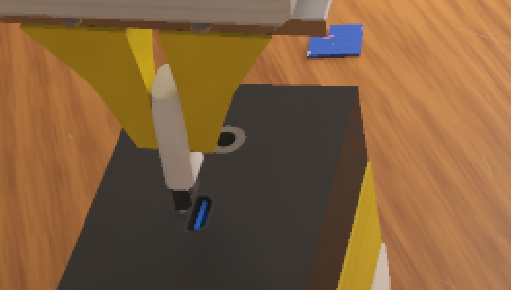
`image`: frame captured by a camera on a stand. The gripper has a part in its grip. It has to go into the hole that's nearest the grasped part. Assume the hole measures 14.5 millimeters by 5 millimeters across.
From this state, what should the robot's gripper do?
Swing the part's back end 2.2 degrees left, pivoting on its tip. Shift the part 2 mm right and 5 mm to the far side. Then push it straight in.
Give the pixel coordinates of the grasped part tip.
[188, 194]
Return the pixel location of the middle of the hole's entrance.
[200, 213]
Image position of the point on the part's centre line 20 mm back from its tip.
[179, 143]
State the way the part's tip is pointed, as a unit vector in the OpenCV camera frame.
[0.19, 0.74, 0.65]
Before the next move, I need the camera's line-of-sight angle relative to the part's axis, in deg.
46.4 degrees
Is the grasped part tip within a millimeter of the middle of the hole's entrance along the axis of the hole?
No
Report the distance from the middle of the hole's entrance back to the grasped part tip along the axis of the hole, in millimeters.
13 mm
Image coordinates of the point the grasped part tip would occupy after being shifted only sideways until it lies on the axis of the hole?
[193, 182]
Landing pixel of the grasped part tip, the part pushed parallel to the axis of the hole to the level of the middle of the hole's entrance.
[196, 224]
